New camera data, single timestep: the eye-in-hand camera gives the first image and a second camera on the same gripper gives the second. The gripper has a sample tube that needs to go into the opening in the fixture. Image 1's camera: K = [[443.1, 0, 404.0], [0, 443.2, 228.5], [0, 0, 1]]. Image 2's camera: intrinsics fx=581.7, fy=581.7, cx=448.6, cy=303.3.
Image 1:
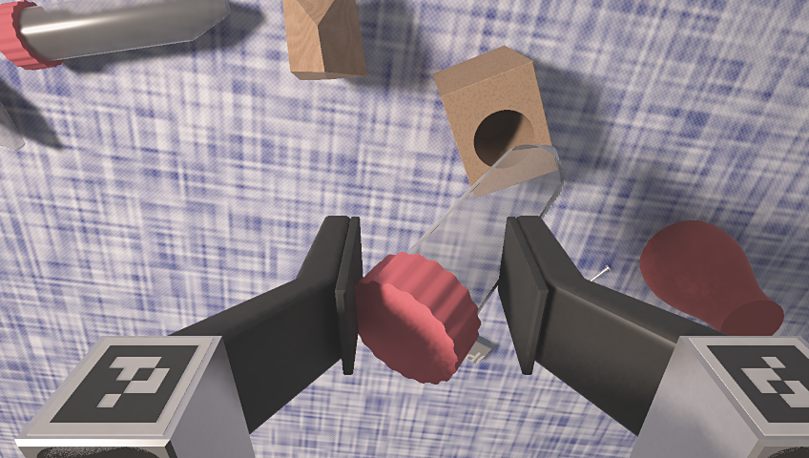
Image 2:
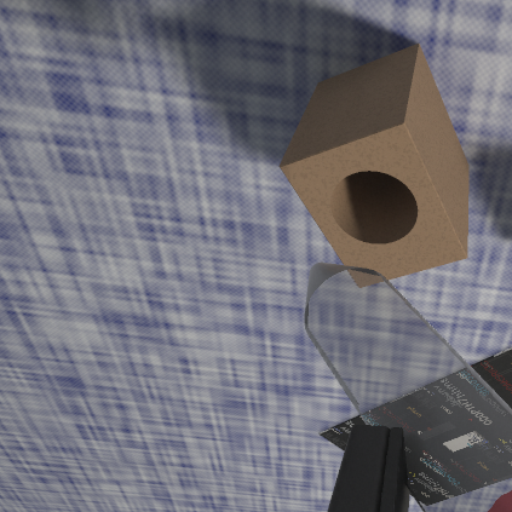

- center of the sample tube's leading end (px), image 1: [549, 152]
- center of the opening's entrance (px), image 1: [503, 140]
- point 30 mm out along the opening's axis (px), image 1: [521, 166]
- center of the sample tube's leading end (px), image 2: [319, 272]
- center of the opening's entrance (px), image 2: [374, 209]
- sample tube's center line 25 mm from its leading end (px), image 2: [361, 324]
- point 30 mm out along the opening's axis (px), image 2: [358, 283]
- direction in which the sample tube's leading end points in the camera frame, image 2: [-0.52, -0.49, 0.70]
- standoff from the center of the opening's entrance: 23 mm
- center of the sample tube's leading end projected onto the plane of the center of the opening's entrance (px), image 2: [336, 217]
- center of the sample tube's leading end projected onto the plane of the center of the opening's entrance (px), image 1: [532, 133]
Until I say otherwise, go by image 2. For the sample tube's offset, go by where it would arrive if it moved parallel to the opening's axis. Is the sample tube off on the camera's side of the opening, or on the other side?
the other side
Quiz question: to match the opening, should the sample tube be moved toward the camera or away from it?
Toward it
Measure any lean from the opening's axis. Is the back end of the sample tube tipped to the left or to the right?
right
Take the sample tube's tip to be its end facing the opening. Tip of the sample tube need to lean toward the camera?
Yes
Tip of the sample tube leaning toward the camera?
No
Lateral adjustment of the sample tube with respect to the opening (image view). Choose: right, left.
Right
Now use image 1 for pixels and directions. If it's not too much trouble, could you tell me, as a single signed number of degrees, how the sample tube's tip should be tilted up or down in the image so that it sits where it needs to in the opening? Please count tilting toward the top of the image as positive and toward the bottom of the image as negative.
-7.5°
